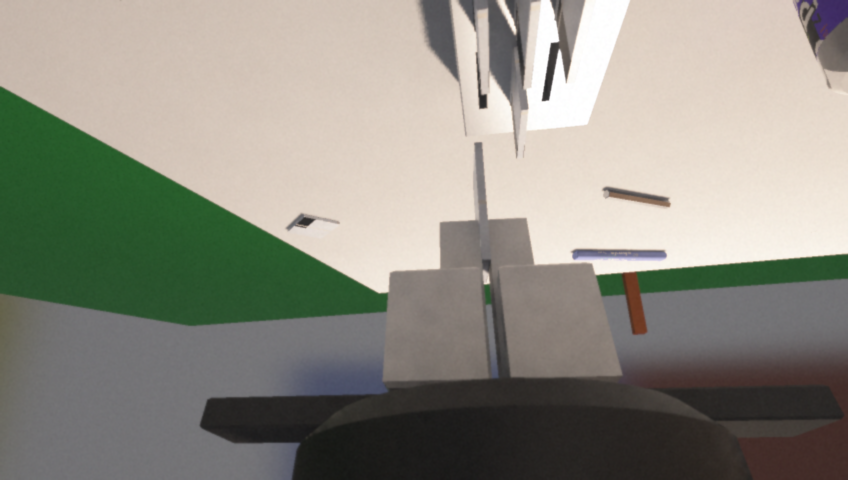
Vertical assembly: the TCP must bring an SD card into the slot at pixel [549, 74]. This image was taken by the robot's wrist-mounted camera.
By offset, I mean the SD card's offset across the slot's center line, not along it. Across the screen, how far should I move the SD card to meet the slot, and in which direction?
23 mm to the right
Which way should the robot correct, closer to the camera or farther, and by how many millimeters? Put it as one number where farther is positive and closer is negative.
-4 mm
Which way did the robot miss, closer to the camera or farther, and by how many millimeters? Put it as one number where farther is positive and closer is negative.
+4 mm
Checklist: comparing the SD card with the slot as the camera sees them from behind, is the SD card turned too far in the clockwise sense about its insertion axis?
Yes
